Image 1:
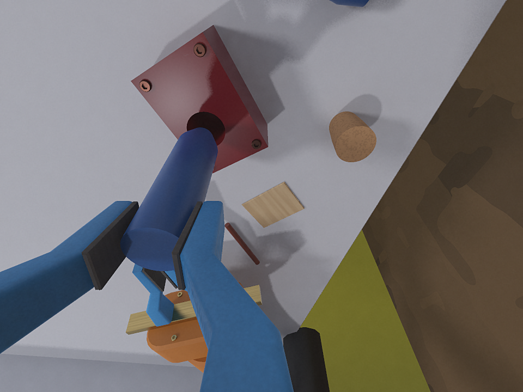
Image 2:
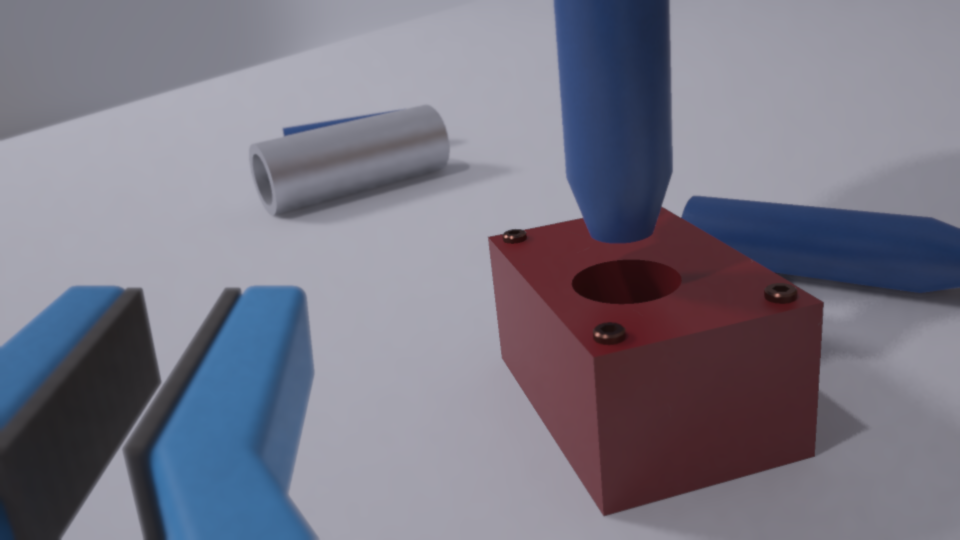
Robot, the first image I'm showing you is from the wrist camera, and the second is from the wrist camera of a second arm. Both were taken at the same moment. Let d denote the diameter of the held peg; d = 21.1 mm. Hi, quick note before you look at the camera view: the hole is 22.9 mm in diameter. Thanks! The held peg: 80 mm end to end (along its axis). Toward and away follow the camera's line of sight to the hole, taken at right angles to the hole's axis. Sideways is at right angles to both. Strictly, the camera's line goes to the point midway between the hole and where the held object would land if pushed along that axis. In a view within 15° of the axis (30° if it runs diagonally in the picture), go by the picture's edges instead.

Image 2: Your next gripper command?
It's lined up and straight, so guide it straight in.
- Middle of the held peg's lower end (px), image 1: x=202, y=138
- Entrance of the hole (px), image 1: x=206, y=130
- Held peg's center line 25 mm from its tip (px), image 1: x=192, y=161
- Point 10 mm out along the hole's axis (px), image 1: x=203, y=138
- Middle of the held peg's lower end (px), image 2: x=621, y=232
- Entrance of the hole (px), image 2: x=625, y=280
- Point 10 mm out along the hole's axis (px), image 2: x=623, y=236
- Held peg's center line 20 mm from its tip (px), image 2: x=617, y=137
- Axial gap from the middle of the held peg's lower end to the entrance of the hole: 10.8 mm
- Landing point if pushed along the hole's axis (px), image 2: x=623, y=280
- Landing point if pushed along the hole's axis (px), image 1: x=205, y=130
